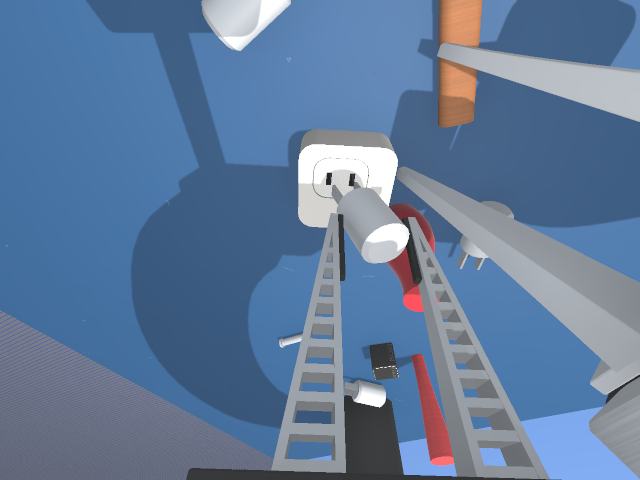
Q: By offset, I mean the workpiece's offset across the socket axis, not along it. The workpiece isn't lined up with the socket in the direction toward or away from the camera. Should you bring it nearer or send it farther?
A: Nearer
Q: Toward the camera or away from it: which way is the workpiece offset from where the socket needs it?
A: Away
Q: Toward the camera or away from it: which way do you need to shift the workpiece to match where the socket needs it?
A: Toward
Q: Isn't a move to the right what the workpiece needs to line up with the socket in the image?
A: No
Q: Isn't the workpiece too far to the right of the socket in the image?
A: Yes
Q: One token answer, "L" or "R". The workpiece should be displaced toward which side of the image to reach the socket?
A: L
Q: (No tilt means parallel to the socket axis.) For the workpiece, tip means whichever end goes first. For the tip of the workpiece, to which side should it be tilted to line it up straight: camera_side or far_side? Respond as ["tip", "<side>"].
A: ["tip", "far_side"]
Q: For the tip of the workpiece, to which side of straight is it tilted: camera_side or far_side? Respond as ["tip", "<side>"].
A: ["tip", "camera_side"]
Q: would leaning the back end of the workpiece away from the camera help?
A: no
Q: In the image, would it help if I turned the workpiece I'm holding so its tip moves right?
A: Yes
